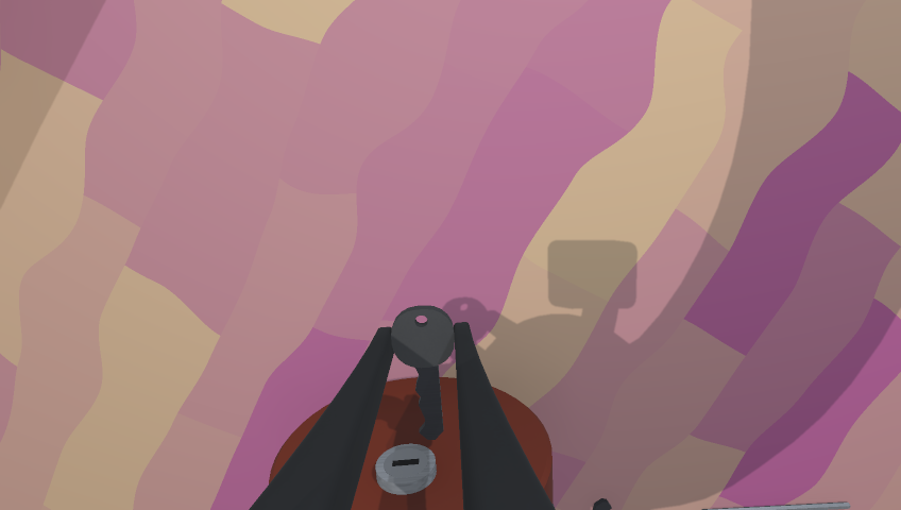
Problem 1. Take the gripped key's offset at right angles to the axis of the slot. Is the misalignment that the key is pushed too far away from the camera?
Yes
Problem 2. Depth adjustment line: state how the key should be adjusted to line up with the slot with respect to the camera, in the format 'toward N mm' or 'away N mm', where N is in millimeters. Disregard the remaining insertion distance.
toward 8 mm
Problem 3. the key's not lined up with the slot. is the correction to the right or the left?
to the left
